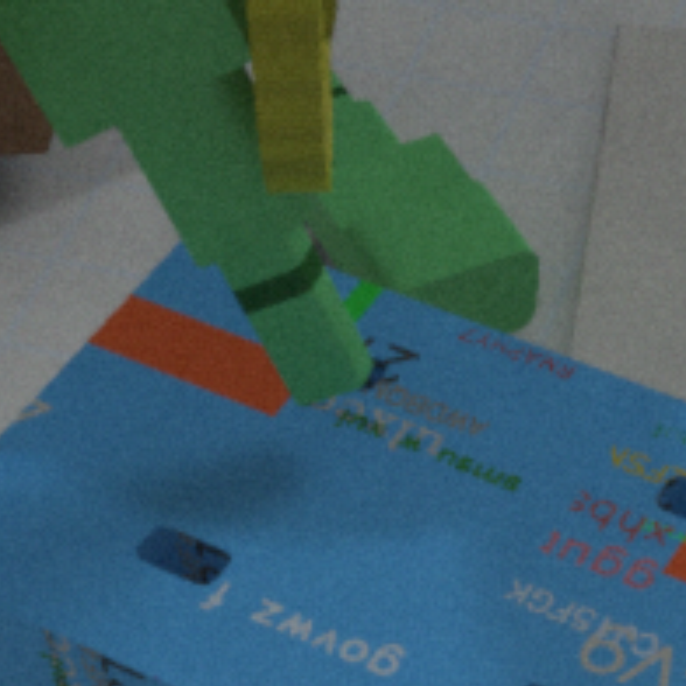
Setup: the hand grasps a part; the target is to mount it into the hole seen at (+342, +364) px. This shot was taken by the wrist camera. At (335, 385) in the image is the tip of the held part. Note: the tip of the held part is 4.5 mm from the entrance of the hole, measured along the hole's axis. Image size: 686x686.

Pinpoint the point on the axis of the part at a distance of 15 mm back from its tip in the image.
(216, 166)
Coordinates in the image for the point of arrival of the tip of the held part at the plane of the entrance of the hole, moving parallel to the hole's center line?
(338, 441)
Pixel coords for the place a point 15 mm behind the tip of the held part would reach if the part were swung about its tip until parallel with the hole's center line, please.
(323, 162)
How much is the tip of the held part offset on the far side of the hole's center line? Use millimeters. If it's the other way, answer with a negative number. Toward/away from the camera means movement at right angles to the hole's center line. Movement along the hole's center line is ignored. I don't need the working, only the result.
-7.7
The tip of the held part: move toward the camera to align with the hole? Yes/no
No
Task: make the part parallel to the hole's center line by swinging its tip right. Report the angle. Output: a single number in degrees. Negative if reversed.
-26.0
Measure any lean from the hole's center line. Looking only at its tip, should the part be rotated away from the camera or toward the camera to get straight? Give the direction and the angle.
Away from the camera, 13.4°
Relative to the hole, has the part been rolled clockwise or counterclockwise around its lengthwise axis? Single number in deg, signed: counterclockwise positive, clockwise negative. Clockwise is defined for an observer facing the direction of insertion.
11.3
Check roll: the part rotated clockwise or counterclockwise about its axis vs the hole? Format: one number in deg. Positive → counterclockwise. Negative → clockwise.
11.3
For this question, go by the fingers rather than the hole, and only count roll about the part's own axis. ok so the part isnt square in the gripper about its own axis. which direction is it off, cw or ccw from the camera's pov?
cw
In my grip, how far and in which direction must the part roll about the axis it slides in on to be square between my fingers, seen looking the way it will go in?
21.5° counterclockwise
